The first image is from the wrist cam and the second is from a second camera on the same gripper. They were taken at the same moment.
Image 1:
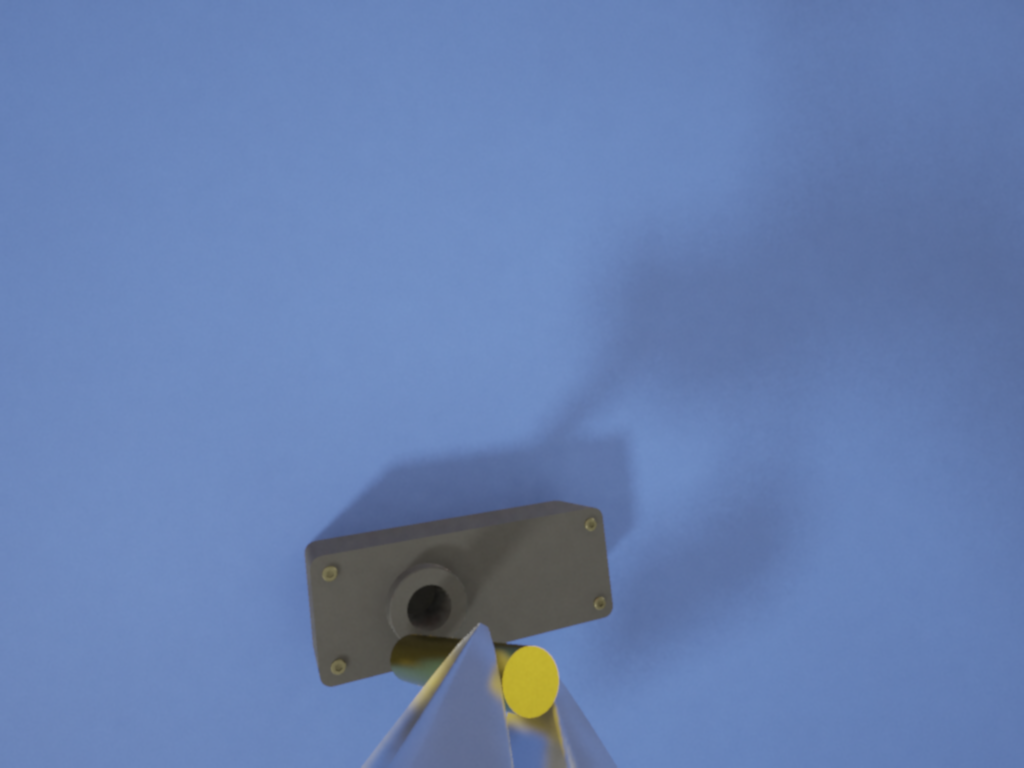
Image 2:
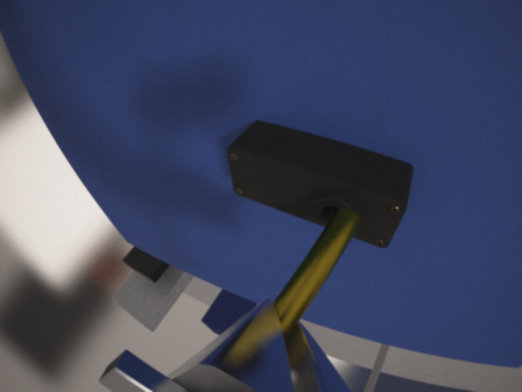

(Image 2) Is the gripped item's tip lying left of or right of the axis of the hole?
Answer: right
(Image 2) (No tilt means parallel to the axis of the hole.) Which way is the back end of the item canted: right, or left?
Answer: It's canted left.
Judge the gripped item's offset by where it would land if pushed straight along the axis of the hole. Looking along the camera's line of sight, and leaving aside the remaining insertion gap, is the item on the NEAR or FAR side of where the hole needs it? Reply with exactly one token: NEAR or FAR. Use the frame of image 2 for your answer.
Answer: NEAR
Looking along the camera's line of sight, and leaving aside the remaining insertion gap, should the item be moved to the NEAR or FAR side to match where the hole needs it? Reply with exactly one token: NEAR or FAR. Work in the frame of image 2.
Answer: FAR
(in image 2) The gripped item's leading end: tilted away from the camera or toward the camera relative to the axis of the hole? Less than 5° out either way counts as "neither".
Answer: toward
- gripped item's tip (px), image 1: [411, 657]
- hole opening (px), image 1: [429, 608]
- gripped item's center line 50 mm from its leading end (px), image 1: [488, 672]
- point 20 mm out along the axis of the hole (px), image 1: [447, 626]
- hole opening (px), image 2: [333, 216]
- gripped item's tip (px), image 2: [348, 216]
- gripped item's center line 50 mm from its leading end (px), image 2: [286, 311]
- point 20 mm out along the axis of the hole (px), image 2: [318, 246]
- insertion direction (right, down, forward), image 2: [0.47, -0.66, 0.59]
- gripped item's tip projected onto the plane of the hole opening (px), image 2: [352, 206]
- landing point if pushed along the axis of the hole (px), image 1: [406, 650]
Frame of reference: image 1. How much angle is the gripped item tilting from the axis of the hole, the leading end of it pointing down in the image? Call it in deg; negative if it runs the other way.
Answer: 13
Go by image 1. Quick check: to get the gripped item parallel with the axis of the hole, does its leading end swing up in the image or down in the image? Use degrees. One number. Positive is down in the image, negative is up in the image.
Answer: -13
